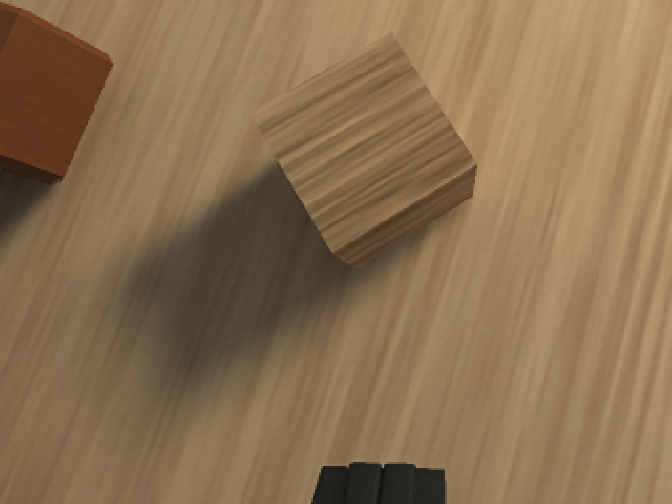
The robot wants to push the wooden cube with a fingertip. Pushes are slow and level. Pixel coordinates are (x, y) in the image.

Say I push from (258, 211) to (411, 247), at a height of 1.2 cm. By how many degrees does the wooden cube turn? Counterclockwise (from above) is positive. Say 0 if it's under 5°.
37
